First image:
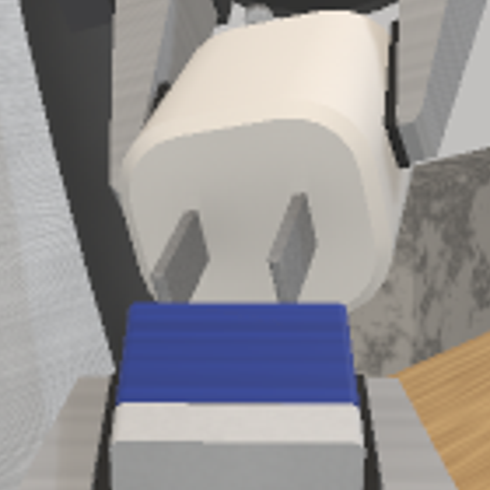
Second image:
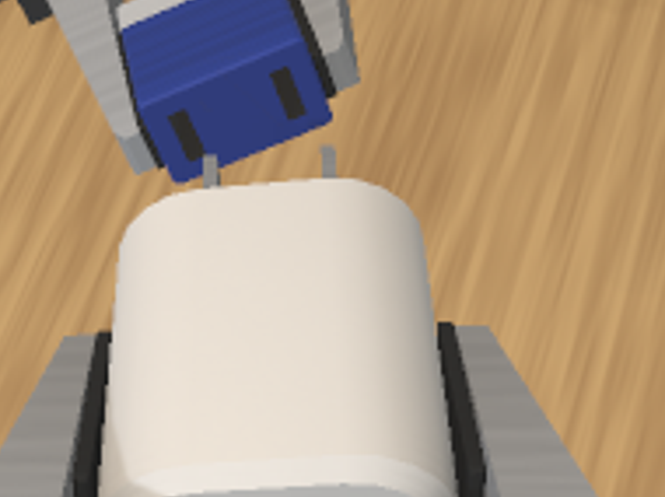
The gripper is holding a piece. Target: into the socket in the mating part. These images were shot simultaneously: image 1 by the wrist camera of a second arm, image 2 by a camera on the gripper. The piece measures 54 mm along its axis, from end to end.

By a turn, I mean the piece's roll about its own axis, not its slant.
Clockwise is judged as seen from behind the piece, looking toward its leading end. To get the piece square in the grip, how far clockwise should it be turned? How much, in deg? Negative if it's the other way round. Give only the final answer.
4
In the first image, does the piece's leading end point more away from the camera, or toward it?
toward
